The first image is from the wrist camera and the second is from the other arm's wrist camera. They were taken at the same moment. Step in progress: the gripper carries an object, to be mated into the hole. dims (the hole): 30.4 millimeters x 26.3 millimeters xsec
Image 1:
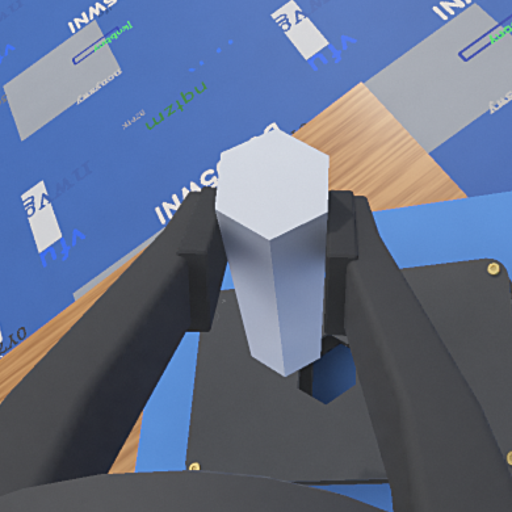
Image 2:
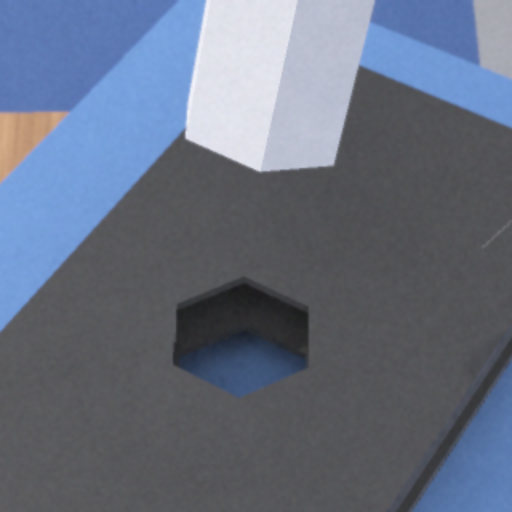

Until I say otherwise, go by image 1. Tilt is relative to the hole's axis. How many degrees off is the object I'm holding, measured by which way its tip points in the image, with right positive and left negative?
-22°
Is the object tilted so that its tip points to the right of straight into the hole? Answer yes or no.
no
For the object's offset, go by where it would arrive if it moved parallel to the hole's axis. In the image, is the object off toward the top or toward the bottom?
Bottom
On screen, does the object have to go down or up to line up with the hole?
Up
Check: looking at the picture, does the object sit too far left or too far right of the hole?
Too far right
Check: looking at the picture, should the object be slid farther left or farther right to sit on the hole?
Farther left
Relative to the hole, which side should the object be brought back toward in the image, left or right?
Left
